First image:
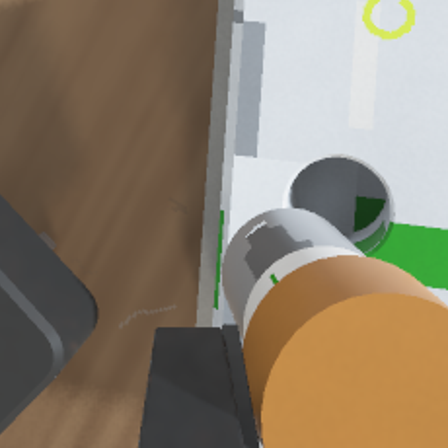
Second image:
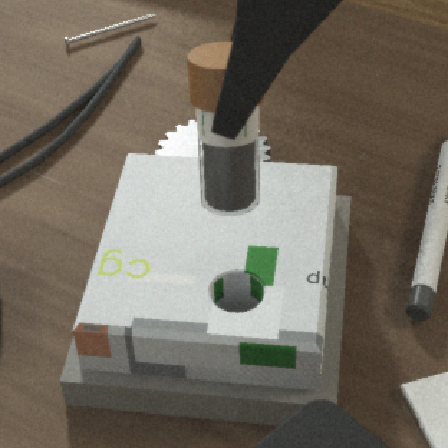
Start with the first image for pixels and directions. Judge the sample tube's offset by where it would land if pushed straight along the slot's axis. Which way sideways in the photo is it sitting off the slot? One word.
left

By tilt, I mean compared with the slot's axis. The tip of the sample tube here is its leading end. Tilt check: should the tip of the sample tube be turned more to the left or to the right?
right

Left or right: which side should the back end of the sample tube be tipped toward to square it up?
Left
